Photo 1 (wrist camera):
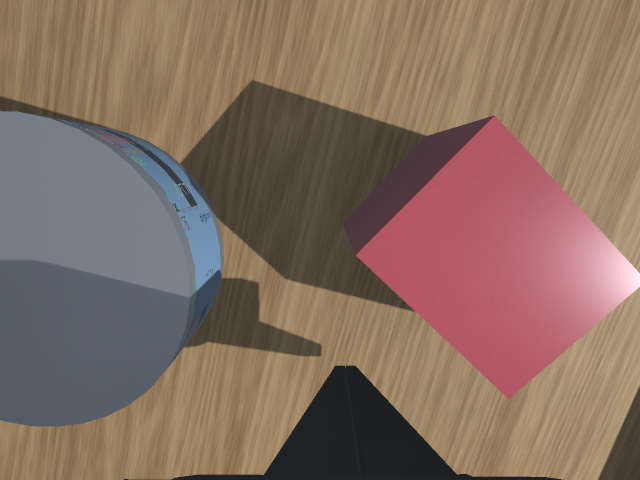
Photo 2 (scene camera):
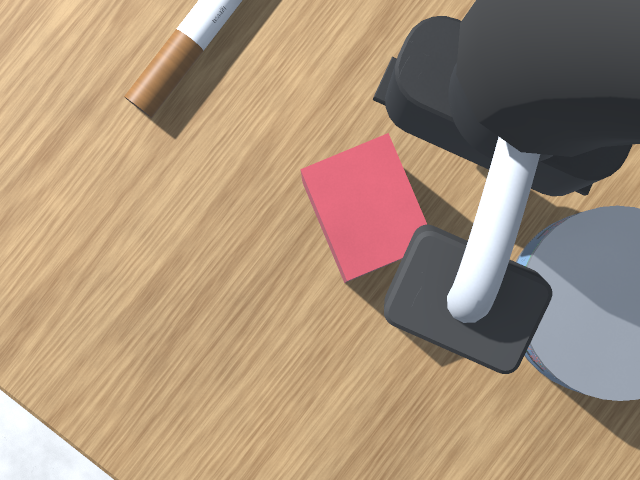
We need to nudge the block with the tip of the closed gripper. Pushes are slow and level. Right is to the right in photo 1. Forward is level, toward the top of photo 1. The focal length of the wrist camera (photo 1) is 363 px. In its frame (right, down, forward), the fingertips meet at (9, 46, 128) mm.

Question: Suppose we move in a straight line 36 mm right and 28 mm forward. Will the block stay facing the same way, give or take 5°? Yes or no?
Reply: No

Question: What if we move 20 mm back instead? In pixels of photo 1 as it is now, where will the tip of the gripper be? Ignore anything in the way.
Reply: (344, 420)
